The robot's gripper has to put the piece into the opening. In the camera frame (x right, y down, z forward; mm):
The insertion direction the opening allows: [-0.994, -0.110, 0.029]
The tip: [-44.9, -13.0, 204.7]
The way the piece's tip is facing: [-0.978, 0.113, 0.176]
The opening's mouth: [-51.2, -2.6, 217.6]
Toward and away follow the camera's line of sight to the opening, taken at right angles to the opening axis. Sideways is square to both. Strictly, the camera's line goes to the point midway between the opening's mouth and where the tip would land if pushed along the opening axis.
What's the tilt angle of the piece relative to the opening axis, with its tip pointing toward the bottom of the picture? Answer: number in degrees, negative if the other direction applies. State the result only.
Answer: 13
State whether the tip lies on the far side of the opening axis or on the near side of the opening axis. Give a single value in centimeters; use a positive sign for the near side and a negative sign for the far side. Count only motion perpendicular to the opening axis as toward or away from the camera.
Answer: 1.3
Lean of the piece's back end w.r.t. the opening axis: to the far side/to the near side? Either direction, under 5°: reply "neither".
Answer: Near side
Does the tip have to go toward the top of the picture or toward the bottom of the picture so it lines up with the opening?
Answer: Down
